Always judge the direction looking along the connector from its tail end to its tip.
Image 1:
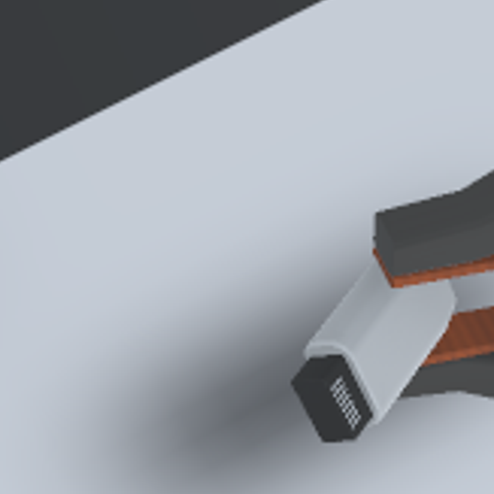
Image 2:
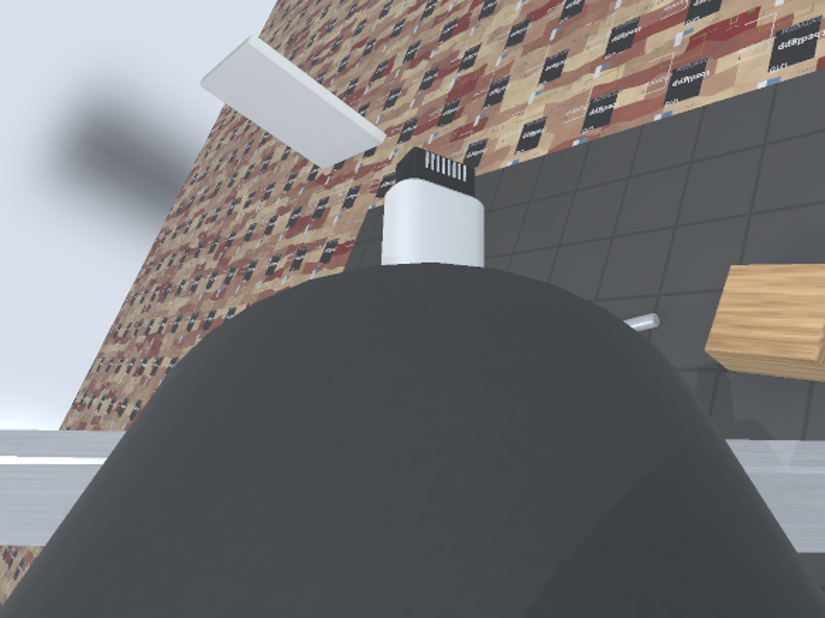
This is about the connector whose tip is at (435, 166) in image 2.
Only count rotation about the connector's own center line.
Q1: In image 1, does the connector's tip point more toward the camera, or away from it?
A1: toward

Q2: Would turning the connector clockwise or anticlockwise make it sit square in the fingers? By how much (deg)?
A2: anticlockwise, 30°
